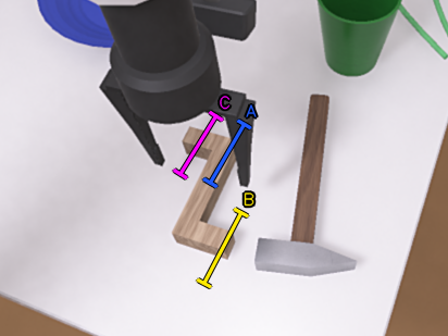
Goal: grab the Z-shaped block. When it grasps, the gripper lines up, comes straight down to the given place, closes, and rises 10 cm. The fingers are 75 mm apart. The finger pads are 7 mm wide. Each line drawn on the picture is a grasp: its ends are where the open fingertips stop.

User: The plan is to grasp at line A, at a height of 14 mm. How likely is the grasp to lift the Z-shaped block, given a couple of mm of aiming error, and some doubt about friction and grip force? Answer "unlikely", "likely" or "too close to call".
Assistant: unlikely
